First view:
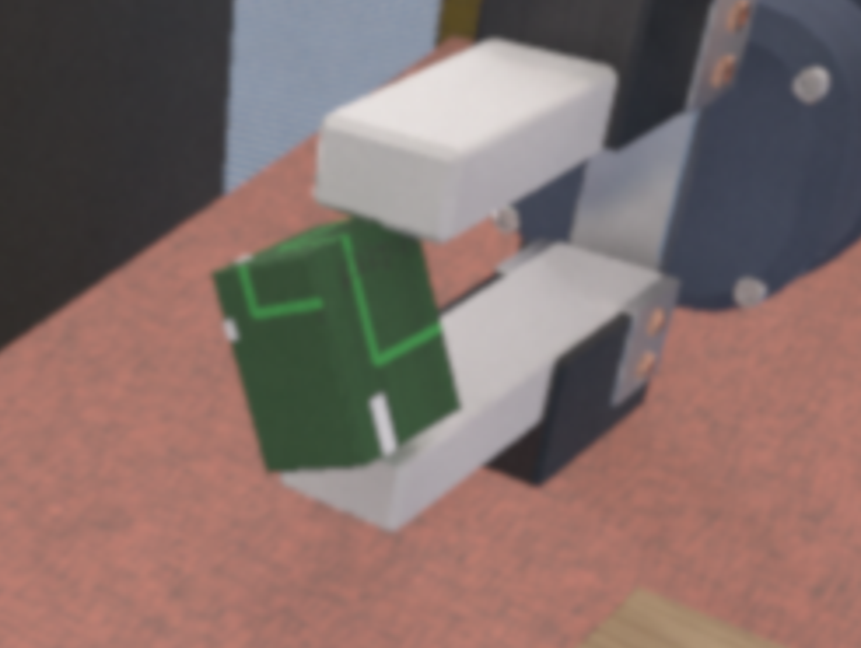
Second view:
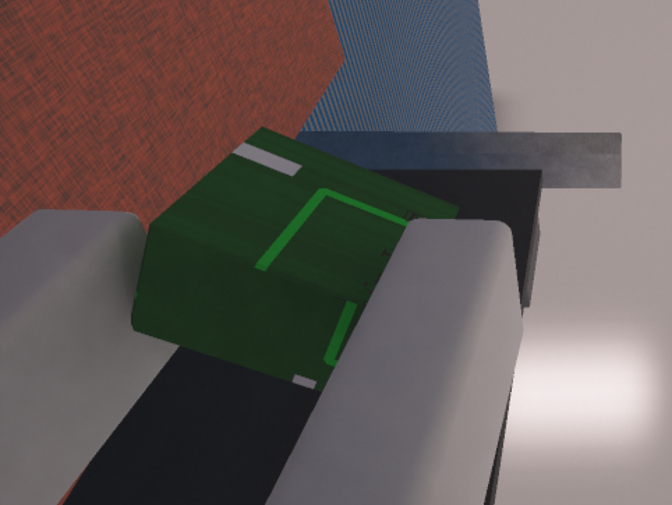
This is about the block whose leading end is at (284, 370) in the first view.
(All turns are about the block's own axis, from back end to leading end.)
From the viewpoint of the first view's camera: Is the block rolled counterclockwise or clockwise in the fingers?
Counterclockwise
